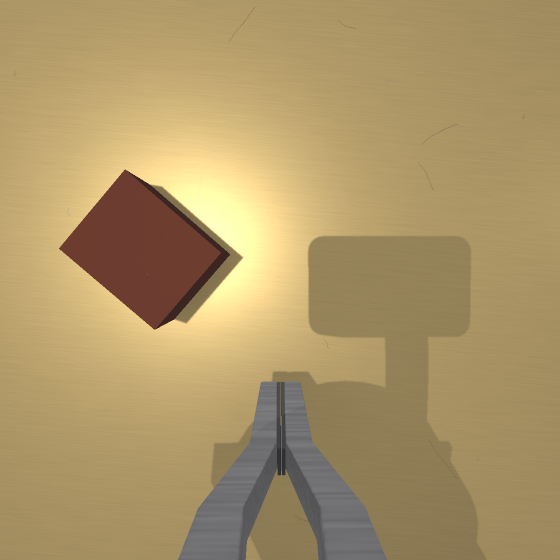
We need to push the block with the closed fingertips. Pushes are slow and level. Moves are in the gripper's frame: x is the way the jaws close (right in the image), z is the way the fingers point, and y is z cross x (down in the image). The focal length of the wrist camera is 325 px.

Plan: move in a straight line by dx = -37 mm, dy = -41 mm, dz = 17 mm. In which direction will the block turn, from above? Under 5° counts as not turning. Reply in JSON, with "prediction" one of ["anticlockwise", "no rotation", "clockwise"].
{"prediction": "no rotation"}

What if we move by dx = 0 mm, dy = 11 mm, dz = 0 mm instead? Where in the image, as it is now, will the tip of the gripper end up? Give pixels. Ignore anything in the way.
[280, 417]
